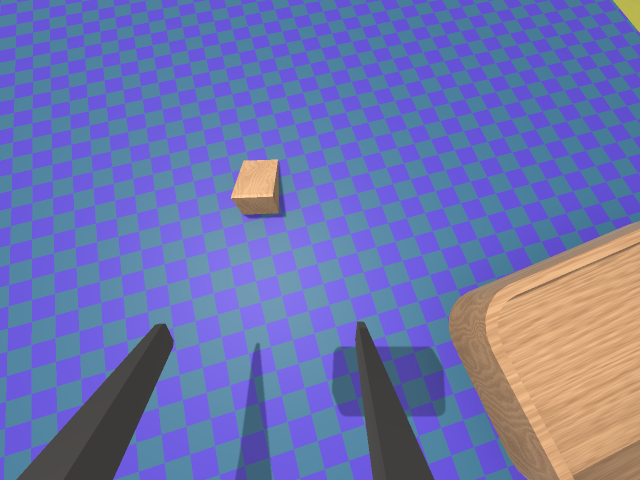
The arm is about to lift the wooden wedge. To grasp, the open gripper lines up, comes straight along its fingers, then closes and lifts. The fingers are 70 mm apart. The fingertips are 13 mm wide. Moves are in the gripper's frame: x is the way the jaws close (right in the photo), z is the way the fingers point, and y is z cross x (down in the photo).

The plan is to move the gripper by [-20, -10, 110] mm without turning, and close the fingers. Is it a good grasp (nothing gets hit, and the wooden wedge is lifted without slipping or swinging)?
Yes

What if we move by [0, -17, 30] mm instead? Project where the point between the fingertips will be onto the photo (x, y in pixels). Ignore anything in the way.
[269, 248]

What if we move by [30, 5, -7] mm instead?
[344, 354]

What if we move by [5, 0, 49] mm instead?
[286, 253]

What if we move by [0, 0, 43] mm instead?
[276, 260]

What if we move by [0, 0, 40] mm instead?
[276, 264]

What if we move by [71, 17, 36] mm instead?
[413, 293]

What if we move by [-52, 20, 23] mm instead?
[167, 319]
